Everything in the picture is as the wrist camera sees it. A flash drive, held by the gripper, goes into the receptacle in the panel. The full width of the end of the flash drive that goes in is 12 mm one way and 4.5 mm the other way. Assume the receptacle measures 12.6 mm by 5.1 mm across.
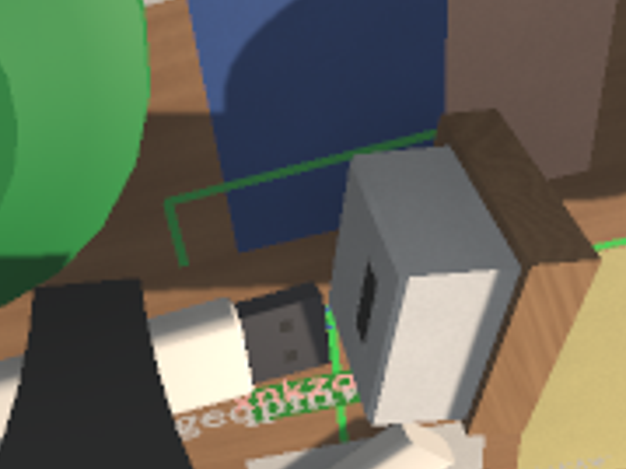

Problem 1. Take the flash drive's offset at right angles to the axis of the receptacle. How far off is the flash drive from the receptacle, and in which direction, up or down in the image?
2 mm down
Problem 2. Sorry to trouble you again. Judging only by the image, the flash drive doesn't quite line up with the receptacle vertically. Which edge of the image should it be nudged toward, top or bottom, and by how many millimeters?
Top, 2 mm
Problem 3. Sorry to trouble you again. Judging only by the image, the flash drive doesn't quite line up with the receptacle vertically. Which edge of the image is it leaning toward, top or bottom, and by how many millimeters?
Bottom, 2 mm
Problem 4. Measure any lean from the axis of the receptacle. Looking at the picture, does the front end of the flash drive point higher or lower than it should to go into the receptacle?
higher
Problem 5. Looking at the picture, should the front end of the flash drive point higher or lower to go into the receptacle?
lower
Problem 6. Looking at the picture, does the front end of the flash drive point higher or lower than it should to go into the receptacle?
higher
